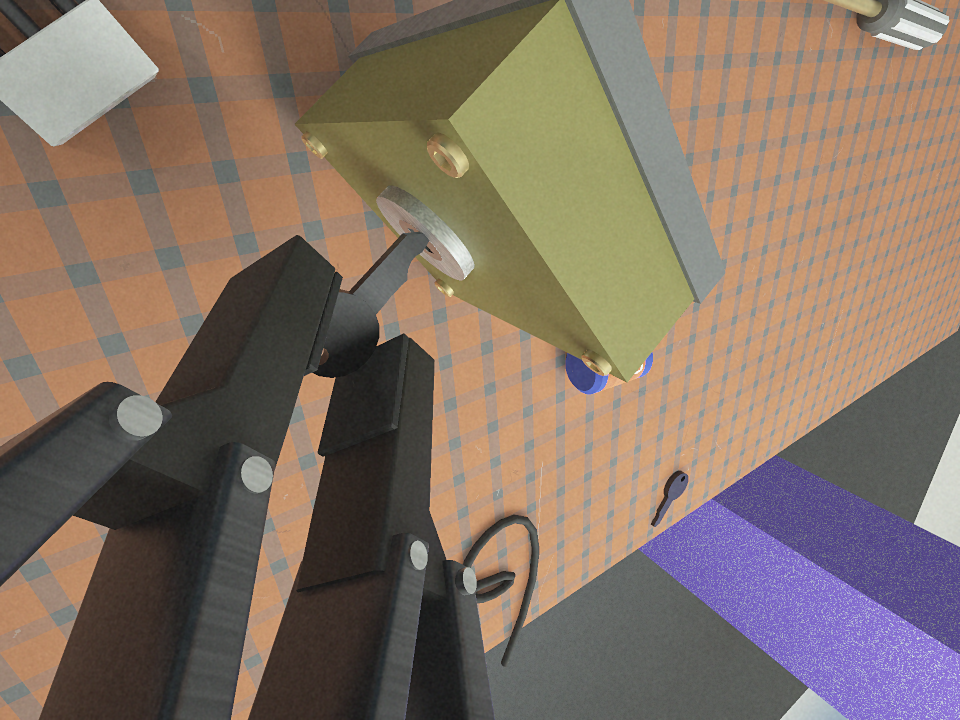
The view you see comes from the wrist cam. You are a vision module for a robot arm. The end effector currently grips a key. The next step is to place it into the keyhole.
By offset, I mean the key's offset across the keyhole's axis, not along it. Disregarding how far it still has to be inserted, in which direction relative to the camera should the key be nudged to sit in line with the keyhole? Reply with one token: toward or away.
away
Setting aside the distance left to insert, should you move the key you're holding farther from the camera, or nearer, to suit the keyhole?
Farther
